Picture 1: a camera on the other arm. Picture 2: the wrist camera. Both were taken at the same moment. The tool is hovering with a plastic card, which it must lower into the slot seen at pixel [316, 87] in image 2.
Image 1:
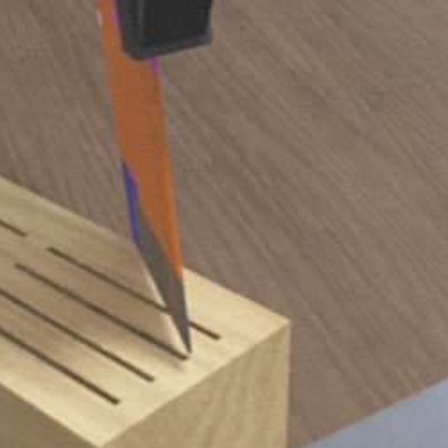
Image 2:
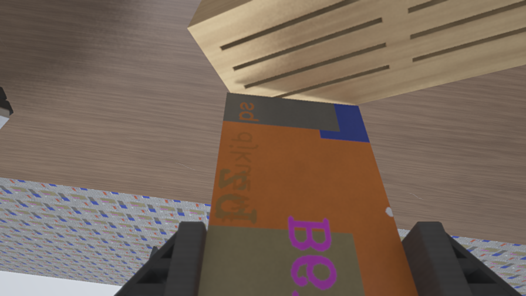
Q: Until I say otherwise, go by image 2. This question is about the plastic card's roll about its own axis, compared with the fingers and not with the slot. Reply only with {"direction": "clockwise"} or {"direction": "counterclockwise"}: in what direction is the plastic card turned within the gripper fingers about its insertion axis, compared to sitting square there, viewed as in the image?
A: {"direction": "clockwise"}
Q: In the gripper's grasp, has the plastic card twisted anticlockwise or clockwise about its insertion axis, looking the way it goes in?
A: Clockwise
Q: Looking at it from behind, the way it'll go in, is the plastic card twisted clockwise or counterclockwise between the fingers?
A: clockwise
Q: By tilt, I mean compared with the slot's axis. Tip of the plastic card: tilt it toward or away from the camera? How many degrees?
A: Toward, 1.9°
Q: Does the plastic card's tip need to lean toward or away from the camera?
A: It needs to lean toward the camera.
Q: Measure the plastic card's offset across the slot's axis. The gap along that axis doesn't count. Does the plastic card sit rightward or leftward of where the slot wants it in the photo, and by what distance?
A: Leftward, 8.8 mm
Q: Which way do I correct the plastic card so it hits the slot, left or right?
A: right
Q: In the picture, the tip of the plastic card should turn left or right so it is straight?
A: right
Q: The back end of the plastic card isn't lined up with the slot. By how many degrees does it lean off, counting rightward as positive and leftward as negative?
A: +5.8°
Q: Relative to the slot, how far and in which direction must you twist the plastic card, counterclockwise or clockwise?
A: Twist it 31.5° counterclockwise.
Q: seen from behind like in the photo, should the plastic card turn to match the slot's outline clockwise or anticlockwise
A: anticlockwise
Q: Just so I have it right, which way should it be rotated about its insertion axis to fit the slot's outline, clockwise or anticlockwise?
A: Anticlockwise
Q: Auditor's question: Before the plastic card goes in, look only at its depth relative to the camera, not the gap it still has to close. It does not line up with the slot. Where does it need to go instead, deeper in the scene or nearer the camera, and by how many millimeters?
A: Nearer the camera, 3.8 mm
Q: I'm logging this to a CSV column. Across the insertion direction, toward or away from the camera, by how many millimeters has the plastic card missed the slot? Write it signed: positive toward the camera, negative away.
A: -3.8
